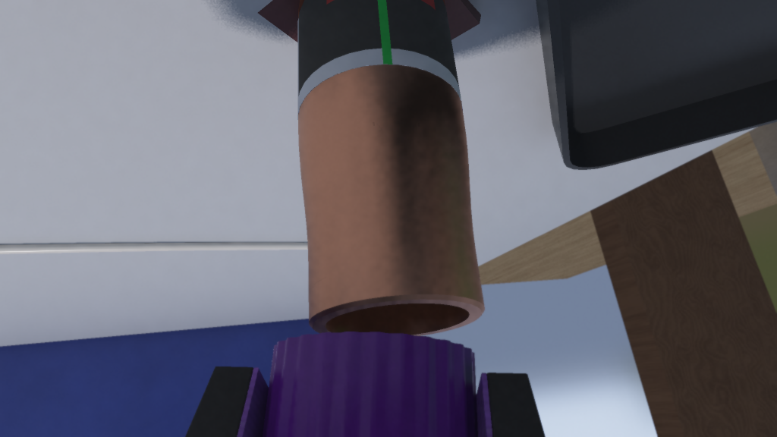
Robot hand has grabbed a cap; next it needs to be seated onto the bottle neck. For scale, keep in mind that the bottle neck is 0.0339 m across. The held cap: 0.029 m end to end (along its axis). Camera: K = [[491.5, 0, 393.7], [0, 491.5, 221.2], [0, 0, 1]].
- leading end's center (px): [374, 353]
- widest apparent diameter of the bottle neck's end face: 169 px
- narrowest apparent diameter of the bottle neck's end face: 38 px
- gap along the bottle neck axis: 4.8 mm
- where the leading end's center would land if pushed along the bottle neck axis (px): [373, 329]
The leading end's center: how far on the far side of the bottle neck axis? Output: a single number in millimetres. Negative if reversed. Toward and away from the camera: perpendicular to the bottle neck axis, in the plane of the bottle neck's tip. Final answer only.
4.8
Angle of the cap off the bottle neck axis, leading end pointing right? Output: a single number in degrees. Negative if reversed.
6
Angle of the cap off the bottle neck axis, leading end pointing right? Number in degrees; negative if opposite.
6
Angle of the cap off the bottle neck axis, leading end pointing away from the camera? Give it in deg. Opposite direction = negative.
1
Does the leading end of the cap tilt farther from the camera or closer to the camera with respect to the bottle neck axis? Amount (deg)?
farther, 1°
